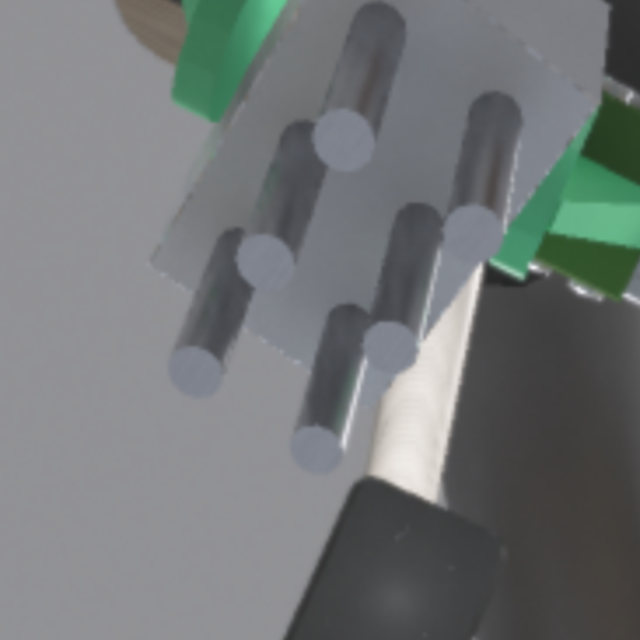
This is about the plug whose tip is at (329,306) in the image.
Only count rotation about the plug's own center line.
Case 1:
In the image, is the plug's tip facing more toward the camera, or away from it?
toward
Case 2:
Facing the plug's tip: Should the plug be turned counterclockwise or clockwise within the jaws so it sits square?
counterclockwise
